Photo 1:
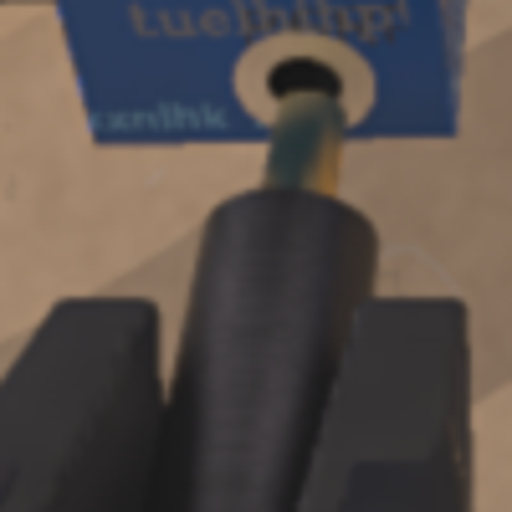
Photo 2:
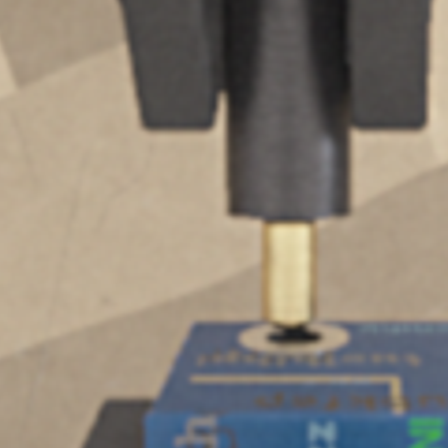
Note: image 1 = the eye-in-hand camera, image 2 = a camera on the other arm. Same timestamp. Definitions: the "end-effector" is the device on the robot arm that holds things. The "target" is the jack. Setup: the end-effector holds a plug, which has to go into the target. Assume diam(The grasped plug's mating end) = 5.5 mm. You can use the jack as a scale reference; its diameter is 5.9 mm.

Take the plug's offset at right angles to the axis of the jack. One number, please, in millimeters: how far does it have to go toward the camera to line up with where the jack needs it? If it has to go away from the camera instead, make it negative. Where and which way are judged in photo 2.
+1 mm
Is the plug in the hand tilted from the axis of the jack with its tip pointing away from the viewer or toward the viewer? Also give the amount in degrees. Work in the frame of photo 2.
6 degrees toward
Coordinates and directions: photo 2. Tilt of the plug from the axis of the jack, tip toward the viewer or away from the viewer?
Toward
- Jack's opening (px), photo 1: (304, 84)
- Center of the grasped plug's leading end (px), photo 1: (312, 106)
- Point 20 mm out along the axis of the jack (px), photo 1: (258, 324)
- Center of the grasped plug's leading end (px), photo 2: (289, 325)
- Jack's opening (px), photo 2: (294, 337)
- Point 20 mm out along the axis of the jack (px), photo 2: (291, 133)
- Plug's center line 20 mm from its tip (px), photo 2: (288, 121)
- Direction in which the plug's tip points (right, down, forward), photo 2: [-0.01, 0.98, 0.17]
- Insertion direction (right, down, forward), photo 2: [0.00, 0.96, 0.27]
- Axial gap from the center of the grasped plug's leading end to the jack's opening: 1 mm
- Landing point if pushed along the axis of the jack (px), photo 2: (289, 333)
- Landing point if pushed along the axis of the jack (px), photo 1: (314, 97)
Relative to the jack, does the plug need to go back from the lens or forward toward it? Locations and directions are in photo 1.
Forward toward the lens, 1 mm.
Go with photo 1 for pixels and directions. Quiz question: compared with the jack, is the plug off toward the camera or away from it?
Away from it
